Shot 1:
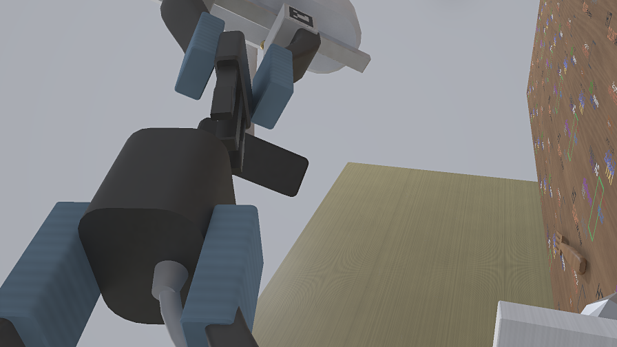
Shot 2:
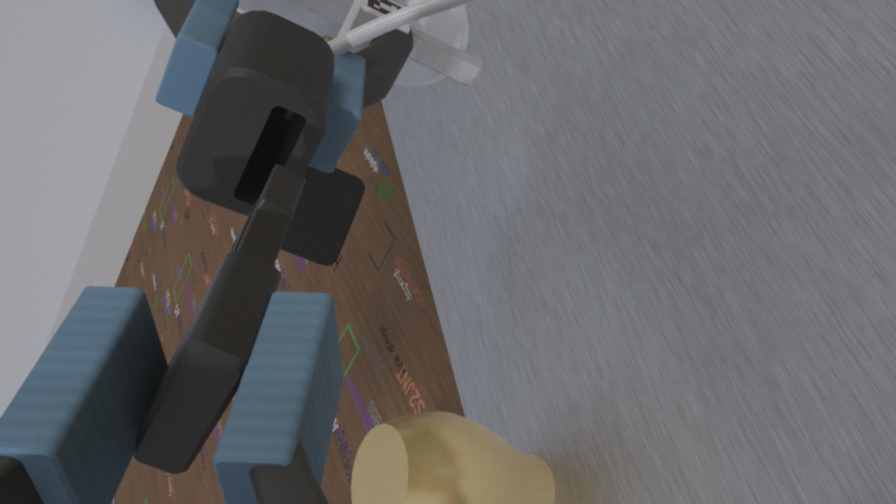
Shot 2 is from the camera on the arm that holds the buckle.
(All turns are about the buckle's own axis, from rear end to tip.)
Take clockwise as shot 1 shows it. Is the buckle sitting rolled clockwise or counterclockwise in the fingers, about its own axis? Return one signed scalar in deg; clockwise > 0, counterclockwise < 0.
-31
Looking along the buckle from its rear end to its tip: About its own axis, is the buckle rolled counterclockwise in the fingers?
no
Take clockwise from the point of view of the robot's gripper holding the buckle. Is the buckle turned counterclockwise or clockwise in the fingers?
clockwise
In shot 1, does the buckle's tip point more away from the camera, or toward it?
toward
